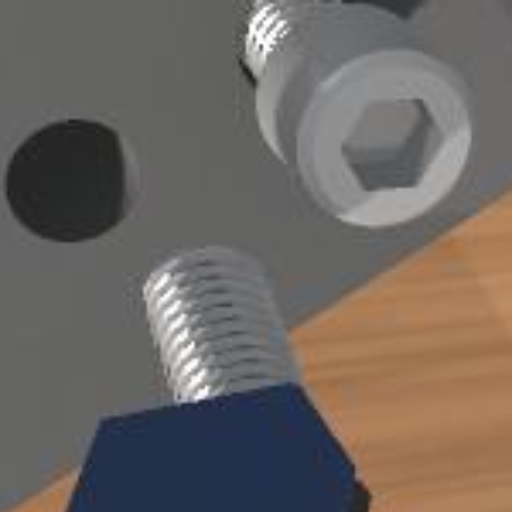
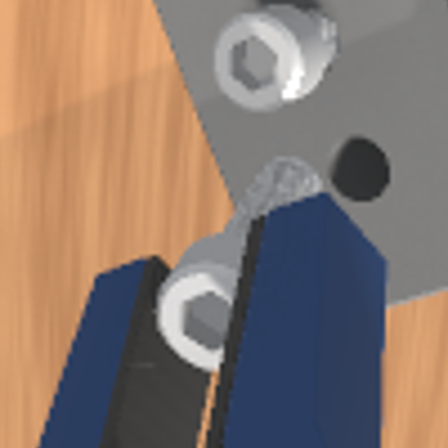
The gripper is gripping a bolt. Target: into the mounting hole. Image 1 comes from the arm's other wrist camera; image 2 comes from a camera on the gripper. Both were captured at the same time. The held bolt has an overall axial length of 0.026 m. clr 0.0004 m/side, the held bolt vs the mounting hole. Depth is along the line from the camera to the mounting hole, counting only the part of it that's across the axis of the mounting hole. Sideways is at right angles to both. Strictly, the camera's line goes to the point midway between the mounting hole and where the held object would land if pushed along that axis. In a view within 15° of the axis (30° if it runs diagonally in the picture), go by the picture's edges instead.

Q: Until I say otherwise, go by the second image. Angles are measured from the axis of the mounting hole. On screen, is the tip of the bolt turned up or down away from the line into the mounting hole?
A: up
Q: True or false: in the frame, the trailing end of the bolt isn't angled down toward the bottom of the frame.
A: False
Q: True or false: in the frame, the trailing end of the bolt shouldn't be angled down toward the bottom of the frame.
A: True
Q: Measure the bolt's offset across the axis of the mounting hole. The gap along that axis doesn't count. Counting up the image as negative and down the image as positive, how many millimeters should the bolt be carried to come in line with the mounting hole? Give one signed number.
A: +2.0 mm
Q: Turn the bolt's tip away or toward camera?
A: toward
